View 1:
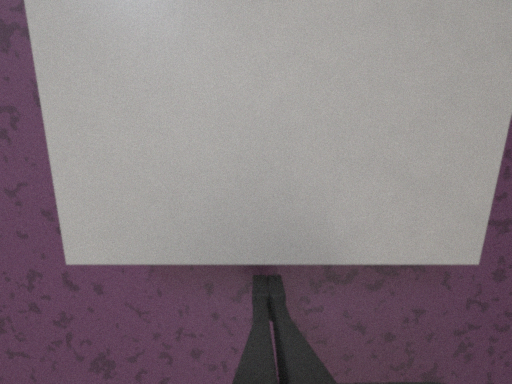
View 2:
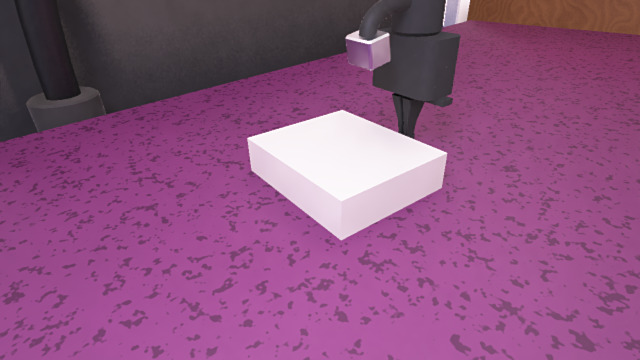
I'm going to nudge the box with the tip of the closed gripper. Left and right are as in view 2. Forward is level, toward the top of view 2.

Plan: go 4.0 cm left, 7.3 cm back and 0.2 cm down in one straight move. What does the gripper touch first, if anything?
The box
